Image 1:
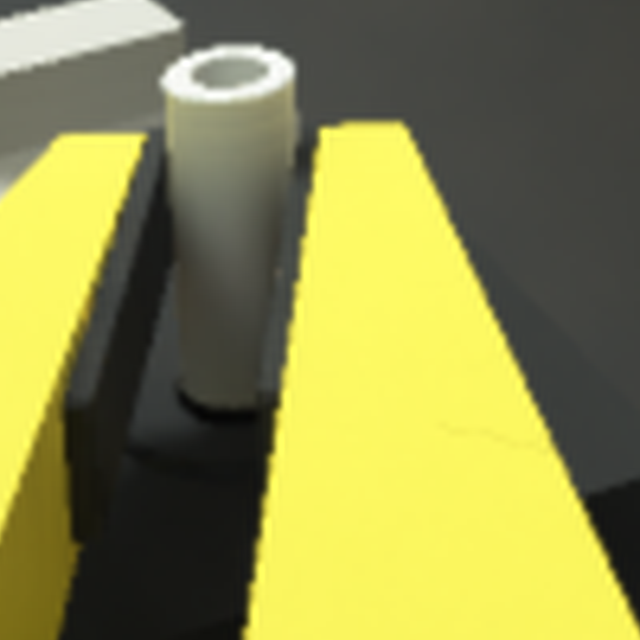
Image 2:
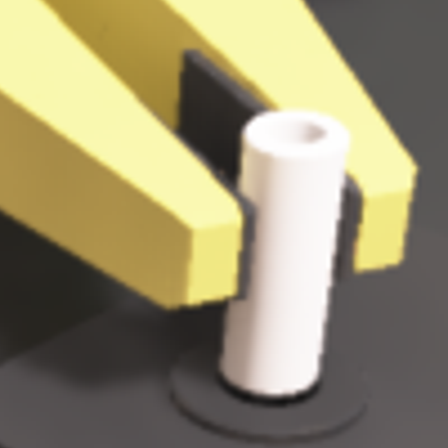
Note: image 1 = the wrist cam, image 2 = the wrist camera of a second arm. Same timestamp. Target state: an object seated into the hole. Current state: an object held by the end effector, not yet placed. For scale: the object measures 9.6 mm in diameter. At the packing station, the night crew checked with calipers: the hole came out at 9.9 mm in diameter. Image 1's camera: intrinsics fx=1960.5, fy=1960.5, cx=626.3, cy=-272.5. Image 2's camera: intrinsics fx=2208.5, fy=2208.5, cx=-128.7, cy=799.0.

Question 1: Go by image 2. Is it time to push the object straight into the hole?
Yes. It's lined up and straight, so guide it straight in.
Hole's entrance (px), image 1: (243, 385)
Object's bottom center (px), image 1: (243, 372)
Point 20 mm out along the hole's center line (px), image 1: (232, 152)
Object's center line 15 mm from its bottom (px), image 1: (235, 198)
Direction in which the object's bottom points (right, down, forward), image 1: [-0.01, 0.97, 0.25]
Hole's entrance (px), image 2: (269, 379)
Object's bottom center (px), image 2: (269, 369)
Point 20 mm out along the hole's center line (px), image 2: (290, 197)
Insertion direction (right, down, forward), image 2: [0.01, 0.76, 0.65]
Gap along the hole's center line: 1.2 mm
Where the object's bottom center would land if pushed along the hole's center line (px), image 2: (267, 379)
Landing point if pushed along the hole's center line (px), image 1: (244, 385)
